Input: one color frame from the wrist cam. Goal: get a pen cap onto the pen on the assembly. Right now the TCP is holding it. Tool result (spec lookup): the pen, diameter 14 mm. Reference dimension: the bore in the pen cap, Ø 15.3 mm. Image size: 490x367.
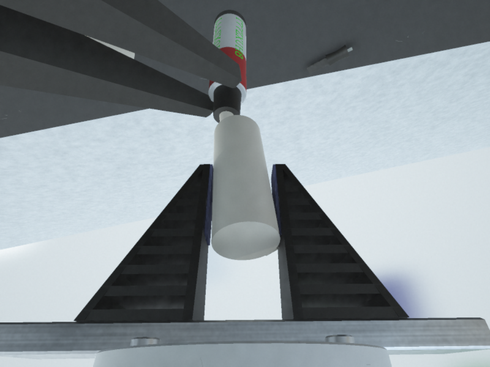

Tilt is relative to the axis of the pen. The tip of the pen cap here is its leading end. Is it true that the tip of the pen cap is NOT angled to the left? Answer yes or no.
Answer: no
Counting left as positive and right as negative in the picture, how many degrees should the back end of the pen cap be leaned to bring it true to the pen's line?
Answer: 3°
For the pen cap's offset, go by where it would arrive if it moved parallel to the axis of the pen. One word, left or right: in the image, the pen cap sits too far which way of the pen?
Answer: right
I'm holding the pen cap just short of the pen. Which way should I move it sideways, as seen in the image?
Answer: Left.
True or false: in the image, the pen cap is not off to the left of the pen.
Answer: True
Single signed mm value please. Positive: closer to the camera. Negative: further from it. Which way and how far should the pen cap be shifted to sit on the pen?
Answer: -8.0
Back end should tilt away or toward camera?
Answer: away
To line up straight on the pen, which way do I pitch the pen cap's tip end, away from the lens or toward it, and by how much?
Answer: Toward the lens, 16°
